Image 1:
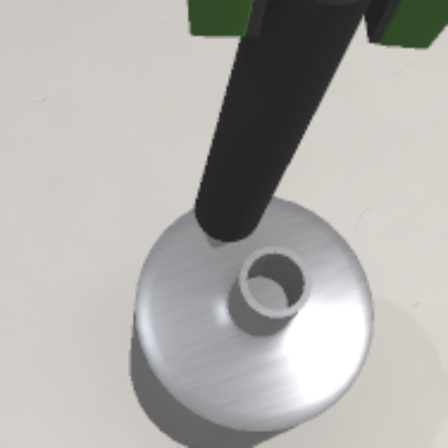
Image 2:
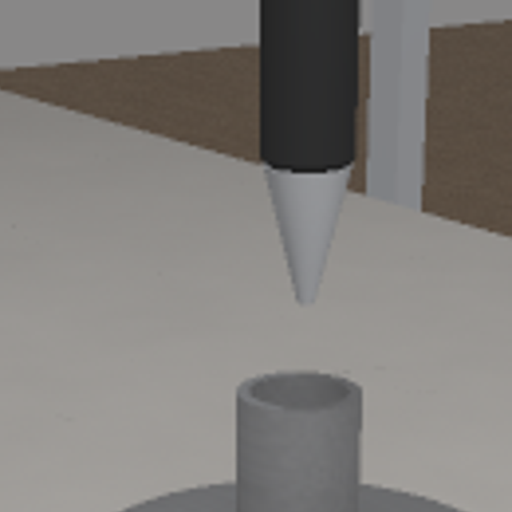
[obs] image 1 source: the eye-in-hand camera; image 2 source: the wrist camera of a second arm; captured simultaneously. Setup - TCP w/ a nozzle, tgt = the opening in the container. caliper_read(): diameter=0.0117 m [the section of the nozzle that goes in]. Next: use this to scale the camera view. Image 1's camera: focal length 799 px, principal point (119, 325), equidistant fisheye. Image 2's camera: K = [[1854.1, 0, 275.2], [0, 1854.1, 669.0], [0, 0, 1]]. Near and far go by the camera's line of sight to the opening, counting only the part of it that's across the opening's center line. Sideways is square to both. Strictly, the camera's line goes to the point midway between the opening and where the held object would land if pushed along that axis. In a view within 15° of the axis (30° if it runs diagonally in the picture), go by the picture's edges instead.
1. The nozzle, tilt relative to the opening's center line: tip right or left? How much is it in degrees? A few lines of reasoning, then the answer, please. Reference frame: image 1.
Tip at (214, 243)
50 mm back along its center line: (255, 137)
If it were straight, that would be at (253, 135)
The difference has a component of 3.3 px right
At about 6.64 px/mm, that's 3.3 / 6.64 = 0.5 mm
Its tail end leans asin(0.5 / 50) = 1° that way, so its tip points left
Final answer: left, 1°
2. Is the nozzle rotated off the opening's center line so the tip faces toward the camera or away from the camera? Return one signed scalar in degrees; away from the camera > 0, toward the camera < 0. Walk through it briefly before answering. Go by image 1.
If it were straight, the nozzle would be seen about 20° from end-on
It's seen about 20° from end-on
Its tail end leans 20 - 20 = 0°
Final answer: 0
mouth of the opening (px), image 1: (275, 281)
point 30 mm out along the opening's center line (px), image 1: (307, 235)
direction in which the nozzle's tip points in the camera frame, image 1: [-0.01, 0.22, 0.98]
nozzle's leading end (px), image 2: (305, 302)
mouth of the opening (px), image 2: (299, 391)
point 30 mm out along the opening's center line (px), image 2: (303, 151)
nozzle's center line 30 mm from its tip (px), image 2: (308, 69)
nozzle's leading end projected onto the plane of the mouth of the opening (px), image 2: (304, 355)
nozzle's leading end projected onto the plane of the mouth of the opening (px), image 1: (210, 254)
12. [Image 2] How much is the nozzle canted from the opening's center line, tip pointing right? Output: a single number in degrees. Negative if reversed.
0
